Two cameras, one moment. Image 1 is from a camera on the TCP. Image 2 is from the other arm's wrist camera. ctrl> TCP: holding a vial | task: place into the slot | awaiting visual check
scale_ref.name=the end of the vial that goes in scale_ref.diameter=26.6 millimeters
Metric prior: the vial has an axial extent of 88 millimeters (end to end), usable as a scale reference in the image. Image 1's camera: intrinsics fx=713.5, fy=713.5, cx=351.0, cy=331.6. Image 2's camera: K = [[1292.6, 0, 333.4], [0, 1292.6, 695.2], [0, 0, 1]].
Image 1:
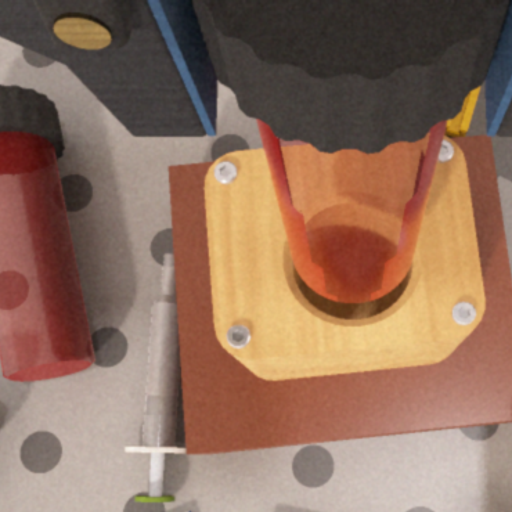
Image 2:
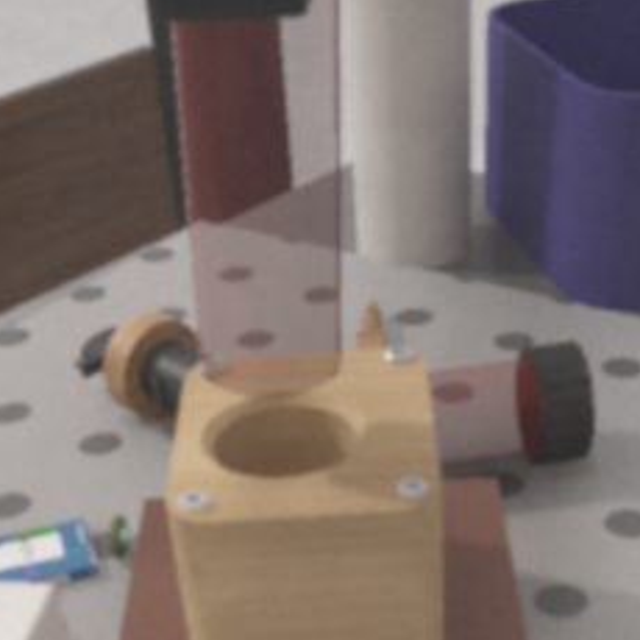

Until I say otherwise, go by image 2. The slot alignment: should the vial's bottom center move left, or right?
Right
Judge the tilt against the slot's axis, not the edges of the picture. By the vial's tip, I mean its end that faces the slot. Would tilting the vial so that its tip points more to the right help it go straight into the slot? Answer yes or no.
yes
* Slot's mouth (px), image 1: (352, 258)
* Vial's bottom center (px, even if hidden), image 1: (352, 244)
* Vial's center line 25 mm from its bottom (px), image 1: (352, 197)
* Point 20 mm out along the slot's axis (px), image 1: (352, 231)
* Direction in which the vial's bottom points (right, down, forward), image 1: [0.00, 0.22, 0.97]
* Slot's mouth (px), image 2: (283, 433)
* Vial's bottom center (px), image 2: (271, 366)
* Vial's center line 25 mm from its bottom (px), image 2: (265, 236)
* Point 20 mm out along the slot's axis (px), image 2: (274, 338)
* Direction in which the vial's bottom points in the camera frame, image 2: [0.01, 0.75, 0.66]
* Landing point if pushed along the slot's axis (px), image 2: (278, 433)
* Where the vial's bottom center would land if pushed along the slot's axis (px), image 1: (352, 262)
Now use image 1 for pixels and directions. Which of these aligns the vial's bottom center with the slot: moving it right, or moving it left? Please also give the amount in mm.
0.0 mm
